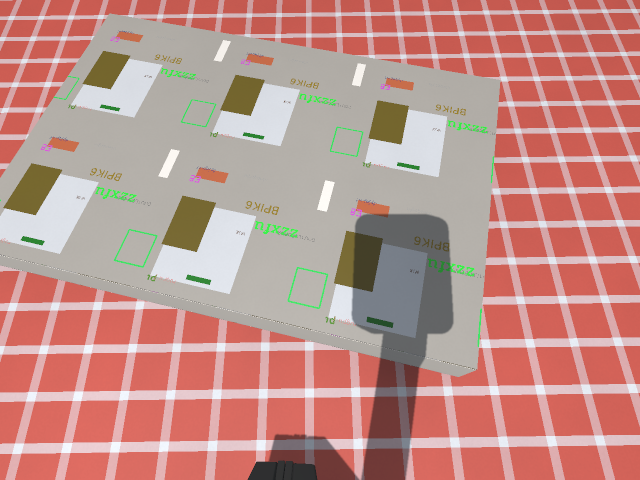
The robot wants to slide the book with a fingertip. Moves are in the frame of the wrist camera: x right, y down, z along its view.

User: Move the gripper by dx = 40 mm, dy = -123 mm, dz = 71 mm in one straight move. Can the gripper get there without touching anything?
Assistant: No.

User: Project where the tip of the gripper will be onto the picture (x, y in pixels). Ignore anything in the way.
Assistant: (378, 141)

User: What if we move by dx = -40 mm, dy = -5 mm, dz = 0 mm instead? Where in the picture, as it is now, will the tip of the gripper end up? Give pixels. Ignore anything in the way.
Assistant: (159, 458)

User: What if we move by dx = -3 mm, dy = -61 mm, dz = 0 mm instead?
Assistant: (277, 281)
